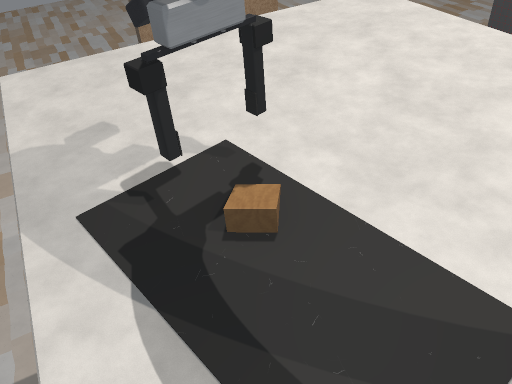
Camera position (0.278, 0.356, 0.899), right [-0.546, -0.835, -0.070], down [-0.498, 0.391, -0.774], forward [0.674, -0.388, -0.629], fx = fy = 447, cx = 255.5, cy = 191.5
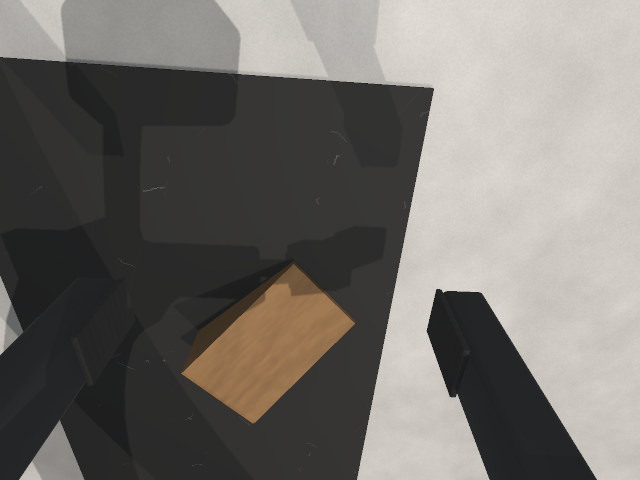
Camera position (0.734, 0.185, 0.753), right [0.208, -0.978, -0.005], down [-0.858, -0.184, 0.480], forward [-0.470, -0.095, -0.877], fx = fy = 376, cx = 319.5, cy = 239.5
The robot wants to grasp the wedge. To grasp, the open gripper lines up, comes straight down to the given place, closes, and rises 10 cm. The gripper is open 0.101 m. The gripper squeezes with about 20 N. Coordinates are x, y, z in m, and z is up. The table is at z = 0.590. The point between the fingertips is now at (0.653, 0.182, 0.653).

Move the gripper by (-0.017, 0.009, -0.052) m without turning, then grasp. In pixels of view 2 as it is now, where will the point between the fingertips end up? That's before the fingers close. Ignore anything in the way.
(268, 260)

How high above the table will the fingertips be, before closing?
0.010 m

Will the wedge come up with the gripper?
No.

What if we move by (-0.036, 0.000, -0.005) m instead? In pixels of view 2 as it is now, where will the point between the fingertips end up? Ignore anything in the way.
(267, 367)

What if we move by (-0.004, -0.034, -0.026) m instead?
(367, 287)

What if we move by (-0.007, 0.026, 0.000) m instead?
(203, 309)

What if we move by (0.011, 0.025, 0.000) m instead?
(209, 263)

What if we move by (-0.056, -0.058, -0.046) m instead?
(380, 350)

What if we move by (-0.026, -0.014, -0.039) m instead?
(311, 300)

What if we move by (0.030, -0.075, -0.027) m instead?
(495, 232)

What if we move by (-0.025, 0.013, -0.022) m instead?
(246, 312)
